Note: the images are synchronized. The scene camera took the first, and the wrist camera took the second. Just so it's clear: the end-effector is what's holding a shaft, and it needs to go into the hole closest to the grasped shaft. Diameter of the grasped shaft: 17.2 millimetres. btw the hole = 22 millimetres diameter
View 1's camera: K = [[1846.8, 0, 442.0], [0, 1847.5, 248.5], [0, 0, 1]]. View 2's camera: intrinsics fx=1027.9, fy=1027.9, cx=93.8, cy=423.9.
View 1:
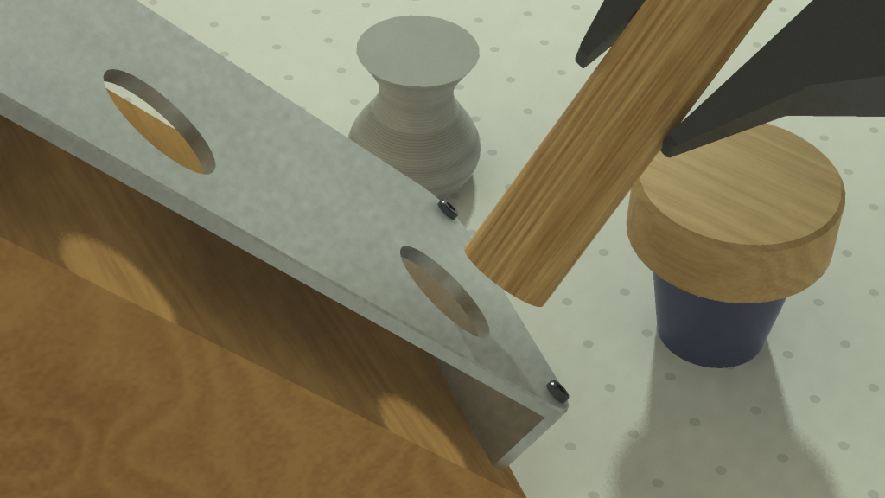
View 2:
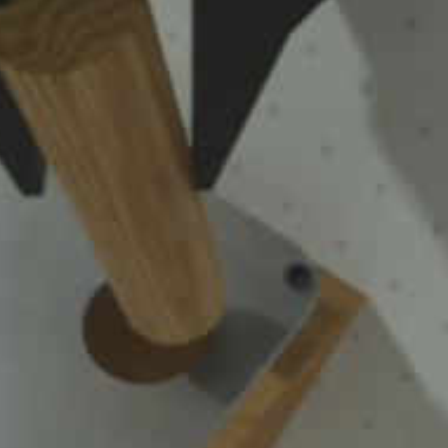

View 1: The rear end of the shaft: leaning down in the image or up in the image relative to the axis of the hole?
up

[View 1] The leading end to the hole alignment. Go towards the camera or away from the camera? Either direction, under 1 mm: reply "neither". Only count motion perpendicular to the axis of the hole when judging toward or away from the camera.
neither
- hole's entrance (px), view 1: (445, 291)
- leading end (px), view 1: (504, 276)
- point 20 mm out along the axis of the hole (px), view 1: (524, 214)
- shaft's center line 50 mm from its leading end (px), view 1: (675, 44)
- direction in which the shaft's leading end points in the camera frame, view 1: [-0.57, 0.79, 0.22]
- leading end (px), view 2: (175, 295)
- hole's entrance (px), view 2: (145, 325)
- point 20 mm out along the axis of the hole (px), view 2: (140, 270)
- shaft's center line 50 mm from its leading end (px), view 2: (103, 110)
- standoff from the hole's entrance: 10 mm
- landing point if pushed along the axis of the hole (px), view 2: (176, 320)
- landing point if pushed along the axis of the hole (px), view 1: (466, 313)
